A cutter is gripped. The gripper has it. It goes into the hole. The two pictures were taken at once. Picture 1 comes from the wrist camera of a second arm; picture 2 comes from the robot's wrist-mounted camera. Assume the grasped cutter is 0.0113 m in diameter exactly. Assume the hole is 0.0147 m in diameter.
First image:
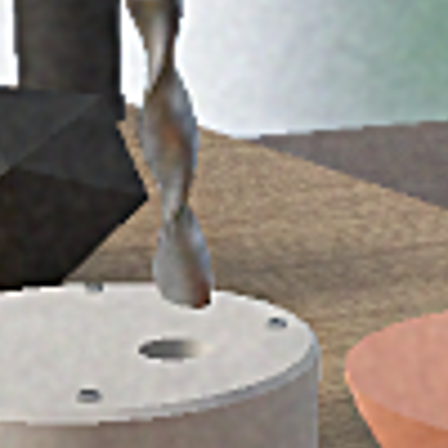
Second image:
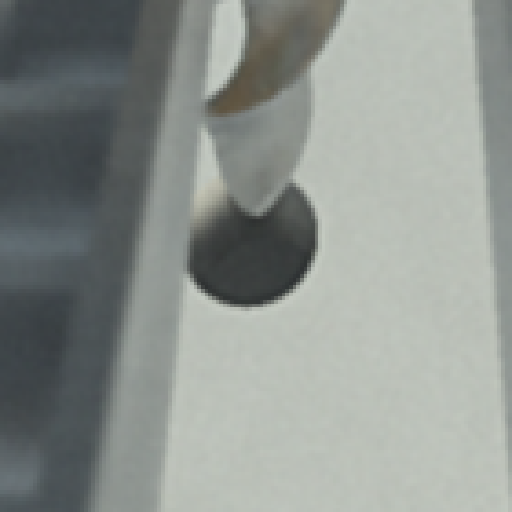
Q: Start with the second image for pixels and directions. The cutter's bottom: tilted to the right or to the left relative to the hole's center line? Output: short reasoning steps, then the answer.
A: Bottom at [242, 164]
30 mm back along its center line: [277, 17]
If it were straight, that would be at [217, 63]
The difference has a component of 69.3 px to the right
At about 11.27 px/mm, that's 69.3 / 11.27 = 6.1 mm
Its rear end leans asin(6.1 / 30) = 12° that way, so its bottom points to the left
Final answer: Left

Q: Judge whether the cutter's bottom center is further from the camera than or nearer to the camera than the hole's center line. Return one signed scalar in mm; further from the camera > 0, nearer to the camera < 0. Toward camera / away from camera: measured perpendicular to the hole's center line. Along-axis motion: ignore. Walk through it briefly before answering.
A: The second image: bottom at [242, 164], hole at [249, 236]
The first image: bottom at [185, 299], hole at [175, 348]
Let g be the gap along the axis, d the offset away from the second image's camera, and s the offset to the right in the second image
s ≈ 1.2 mm
In the second image it looks 6.9 mm out along the axis: 0.27 g + 0.96 d - 0.01 s = 6.9
In the first image it looks 9.4 mm out along the axis: 0.96 g - 0.2 d - 0.21 s = 9.4
Solving: g = 10.9 mm, d = 4.1 mm
Final answer: 4.1

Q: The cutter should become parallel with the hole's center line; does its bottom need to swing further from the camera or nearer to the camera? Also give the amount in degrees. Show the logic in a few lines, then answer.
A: Bottom at [242, 164]
30 mm back along its center line: [277, 17]
If it were straight, that would be at [217, 63]
The difference has a component of 30.5 px further from the camera
At about 10.62 px/mm, that's 30.5 / 10.62 = 2.9 mm
Its rear end leans asin(2.9 / 30) = 6° that way, so its bottom points nearer to the camera
Final answer: Further, 6 degrees
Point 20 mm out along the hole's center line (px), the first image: [172, 249]
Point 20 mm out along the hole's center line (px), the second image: [234, 180]
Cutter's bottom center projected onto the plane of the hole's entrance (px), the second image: [250, 195]
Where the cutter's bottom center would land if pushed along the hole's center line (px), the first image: [186, 354]

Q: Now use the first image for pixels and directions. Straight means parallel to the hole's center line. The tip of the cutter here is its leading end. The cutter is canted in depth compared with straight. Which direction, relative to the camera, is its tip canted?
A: Away from the camera

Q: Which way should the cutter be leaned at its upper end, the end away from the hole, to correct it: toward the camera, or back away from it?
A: Back away from it
